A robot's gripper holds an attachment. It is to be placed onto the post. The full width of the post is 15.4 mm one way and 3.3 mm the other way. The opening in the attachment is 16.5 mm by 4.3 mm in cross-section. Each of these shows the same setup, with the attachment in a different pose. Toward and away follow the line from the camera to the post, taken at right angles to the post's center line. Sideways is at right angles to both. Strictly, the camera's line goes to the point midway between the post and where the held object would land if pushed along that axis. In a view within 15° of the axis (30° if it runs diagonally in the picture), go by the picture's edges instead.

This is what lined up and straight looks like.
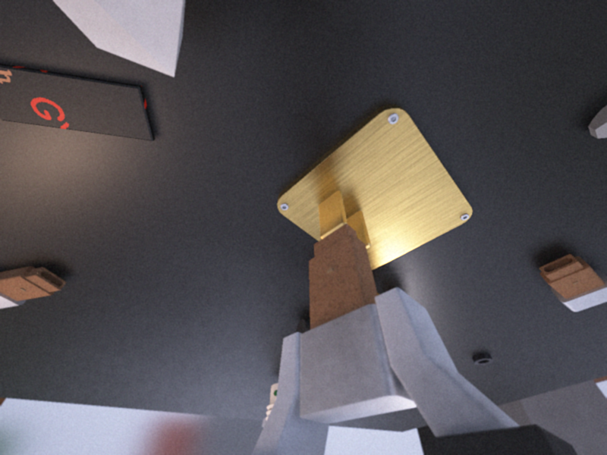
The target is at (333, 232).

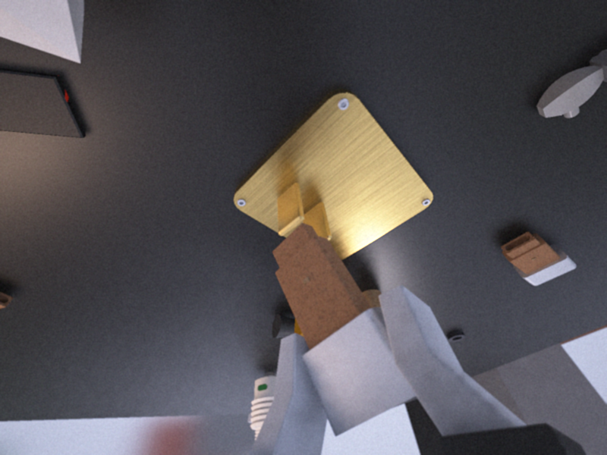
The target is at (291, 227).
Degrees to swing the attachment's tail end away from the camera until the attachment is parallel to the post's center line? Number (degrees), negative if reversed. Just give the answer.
-9
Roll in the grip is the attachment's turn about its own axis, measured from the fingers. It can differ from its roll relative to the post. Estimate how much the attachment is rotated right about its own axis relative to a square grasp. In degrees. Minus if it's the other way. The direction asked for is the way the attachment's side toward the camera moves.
+2

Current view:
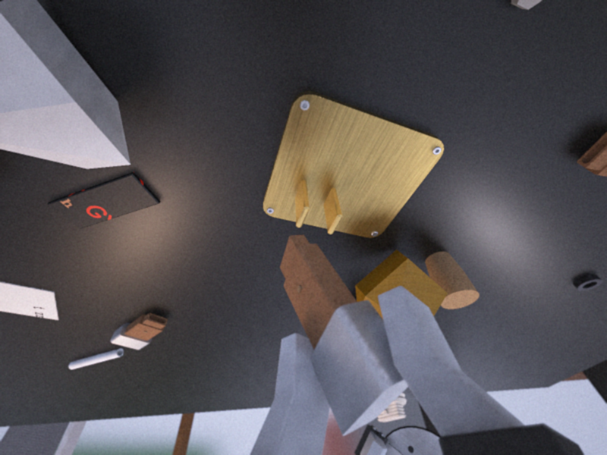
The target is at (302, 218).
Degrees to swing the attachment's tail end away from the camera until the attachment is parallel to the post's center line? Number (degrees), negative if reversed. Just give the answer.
+3
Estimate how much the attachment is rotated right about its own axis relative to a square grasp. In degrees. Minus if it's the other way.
-25

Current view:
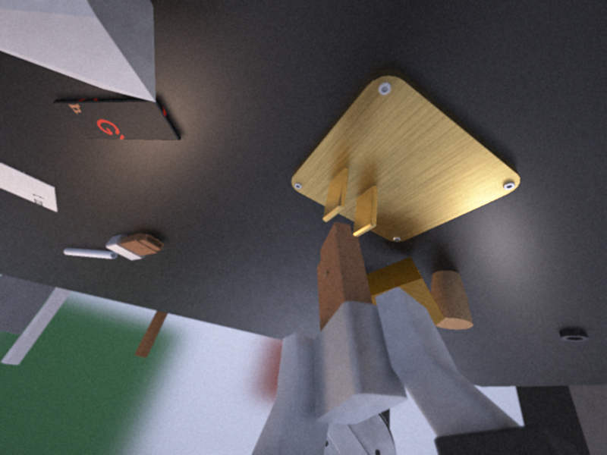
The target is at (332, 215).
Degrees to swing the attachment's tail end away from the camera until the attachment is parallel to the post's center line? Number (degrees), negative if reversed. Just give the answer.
+13
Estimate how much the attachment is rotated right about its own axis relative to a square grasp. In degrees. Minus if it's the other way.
-29

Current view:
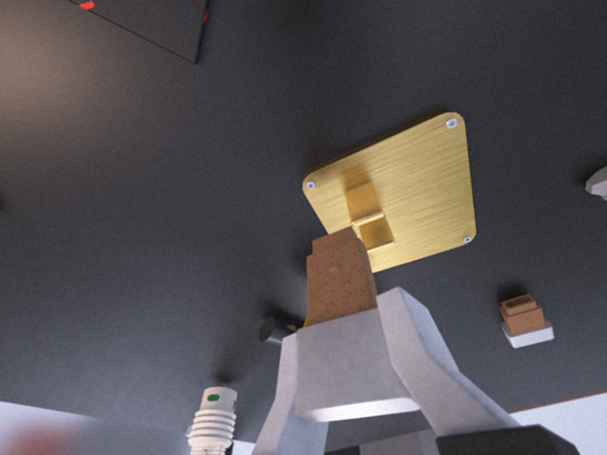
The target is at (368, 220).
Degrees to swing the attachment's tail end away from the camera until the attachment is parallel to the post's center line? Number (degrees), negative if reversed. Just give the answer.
-3
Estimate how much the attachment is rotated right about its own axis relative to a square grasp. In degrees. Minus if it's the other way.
+14

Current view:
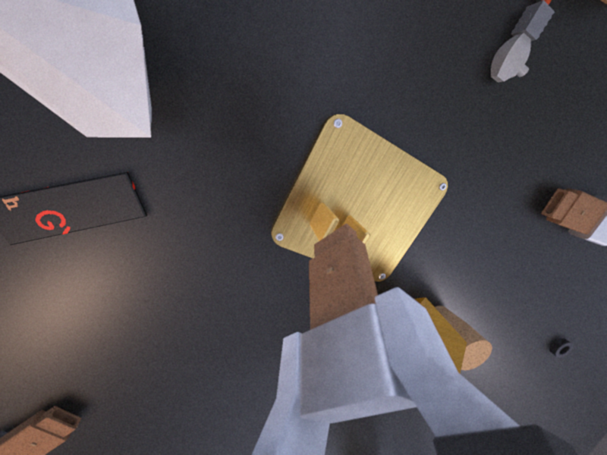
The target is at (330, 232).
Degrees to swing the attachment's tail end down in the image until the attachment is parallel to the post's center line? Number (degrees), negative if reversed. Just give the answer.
-20
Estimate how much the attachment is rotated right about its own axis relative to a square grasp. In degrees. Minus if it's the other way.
0

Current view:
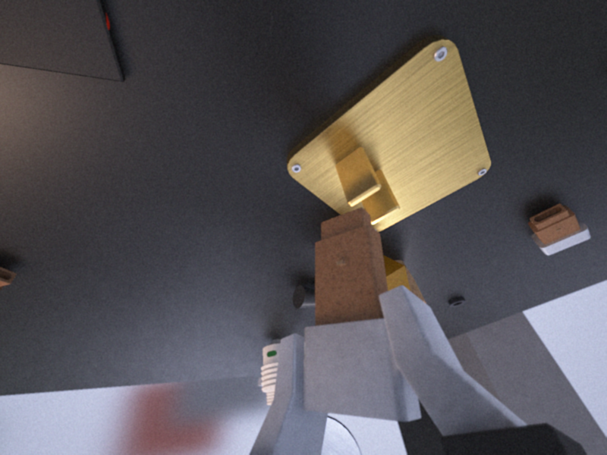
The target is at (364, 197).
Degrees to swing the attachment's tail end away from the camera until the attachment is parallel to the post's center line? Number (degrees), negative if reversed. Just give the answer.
-3
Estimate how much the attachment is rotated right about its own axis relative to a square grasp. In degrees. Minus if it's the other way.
+4

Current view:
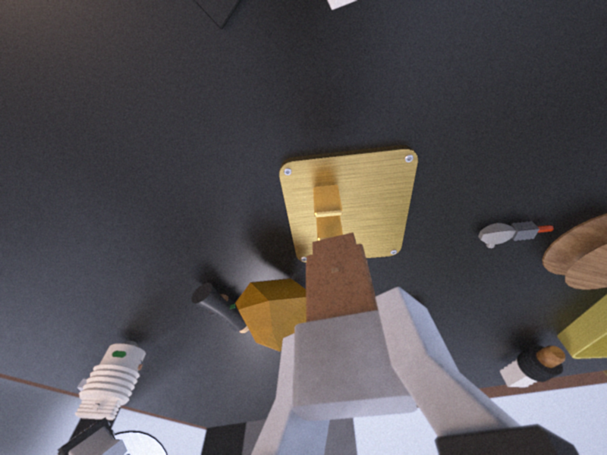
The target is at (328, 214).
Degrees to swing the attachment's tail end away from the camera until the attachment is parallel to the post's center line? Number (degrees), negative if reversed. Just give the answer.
+3
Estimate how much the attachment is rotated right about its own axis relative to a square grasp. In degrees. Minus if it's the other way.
+26
